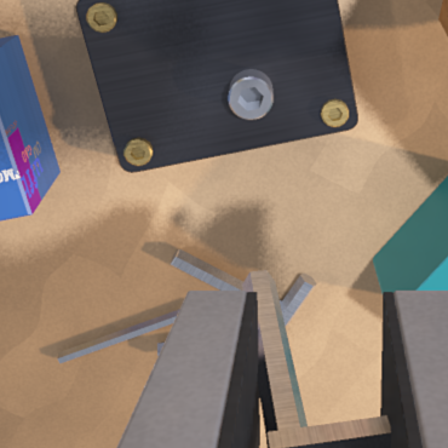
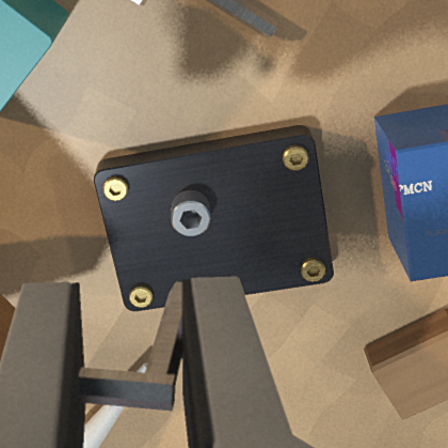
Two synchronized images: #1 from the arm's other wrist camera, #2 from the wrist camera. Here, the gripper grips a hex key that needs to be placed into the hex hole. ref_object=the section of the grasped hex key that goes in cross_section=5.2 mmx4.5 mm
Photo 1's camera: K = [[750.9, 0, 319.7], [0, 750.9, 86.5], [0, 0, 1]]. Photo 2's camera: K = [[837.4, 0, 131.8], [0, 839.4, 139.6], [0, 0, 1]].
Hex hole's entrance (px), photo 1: [250, 99]
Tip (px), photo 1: [258, 281]
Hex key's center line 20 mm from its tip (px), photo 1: [275, 370]
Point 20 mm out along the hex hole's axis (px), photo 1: [249, 128]
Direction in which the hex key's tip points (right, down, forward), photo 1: [-0.19, -0.35, 0.92]
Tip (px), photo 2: [183, 292]
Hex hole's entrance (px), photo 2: [190, 219]
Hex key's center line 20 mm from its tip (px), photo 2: [168, 345]
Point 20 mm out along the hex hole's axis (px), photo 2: [191, 256]
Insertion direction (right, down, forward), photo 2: [0.06, -0.35, 0.94]
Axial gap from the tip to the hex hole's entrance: 57.3 mm
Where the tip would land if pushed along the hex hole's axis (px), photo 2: [183, 174]
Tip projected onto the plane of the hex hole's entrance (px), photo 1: [259, 150]
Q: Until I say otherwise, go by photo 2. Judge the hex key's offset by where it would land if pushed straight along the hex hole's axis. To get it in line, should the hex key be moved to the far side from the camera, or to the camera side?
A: To the far side from the camera, 12.5 mm.
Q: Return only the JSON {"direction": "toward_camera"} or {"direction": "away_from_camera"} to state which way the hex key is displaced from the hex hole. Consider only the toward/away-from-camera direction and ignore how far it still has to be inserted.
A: {"direction": "toward_camera"}
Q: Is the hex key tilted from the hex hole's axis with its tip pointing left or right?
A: Right
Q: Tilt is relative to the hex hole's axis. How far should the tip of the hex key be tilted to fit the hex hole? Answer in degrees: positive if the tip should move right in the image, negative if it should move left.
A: -7°
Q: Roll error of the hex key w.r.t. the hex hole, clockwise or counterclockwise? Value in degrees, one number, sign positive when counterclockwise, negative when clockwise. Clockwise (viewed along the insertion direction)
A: -10
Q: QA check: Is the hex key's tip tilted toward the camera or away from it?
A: The tip is tilted 5° away from the camera.
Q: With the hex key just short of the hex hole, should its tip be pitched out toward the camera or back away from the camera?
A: Out toward the camera
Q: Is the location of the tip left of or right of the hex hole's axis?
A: Left
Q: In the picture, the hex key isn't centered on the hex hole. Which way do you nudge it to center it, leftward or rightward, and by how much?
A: Rightward, 1.7 mm
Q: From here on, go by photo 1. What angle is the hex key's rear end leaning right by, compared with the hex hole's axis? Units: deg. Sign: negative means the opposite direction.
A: 7
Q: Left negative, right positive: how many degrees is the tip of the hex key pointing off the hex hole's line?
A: -7°
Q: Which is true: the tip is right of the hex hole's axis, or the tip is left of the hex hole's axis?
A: Right
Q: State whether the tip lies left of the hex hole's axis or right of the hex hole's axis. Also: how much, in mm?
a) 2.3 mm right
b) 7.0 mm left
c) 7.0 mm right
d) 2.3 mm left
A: a
